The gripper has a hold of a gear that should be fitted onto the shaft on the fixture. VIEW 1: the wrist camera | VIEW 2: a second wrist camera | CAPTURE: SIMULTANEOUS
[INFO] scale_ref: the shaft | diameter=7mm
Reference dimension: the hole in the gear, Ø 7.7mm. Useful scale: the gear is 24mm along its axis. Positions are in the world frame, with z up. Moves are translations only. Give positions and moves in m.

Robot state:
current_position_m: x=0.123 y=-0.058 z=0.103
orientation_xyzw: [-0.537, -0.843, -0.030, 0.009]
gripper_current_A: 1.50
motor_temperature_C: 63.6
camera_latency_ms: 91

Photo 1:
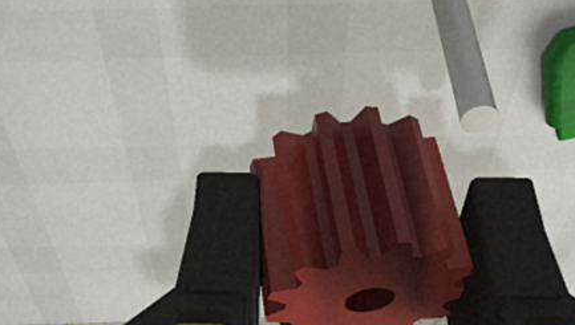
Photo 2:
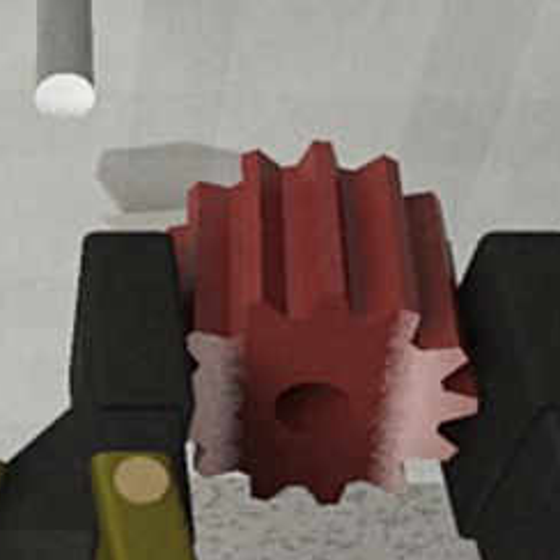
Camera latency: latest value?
91 ms
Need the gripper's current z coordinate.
0.103
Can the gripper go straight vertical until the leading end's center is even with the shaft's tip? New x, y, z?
x=0.123 y=-0.058 z=0.085
